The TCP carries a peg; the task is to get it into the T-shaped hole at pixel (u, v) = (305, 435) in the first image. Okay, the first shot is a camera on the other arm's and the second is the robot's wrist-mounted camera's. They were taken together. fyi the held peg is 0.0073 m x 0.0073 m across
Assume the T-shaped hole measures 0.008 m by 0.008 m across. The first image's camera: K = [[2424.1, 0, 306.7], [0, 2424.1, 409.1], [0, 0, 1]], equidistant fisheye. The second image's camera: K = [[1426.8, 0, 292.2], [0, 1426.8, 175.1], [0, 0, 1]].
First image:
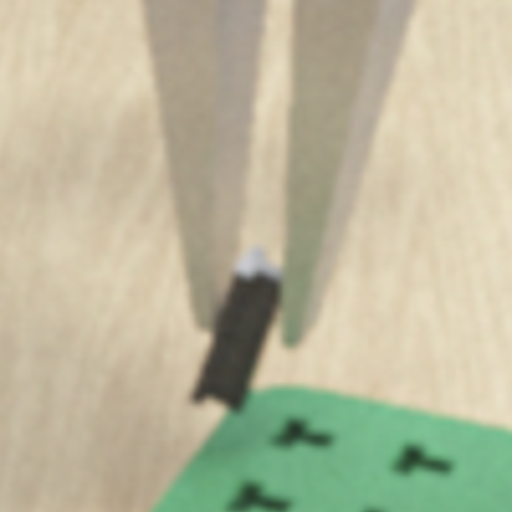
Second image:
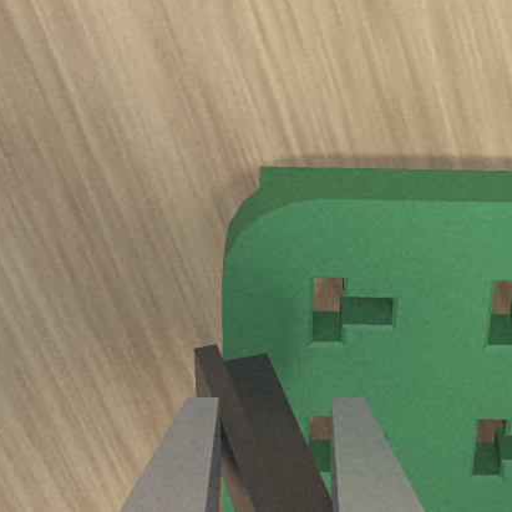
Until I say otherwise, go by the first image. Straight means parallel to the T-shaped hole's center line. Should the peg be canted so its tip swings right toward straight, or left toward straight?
Right
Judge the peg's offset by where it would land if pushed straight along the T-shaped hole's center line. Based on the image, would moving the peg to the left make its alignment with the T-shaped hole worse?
Yes
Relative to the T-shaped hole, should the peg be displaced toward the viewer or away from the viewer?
Toward the viewer
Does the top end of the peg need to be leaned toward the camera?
No
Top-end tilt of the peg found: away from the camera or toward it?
The top end is tilted 7° toward the camera.
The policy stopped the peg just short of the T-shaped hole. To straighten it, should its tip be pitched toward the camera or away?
Its tip should be pitched toward the camera.
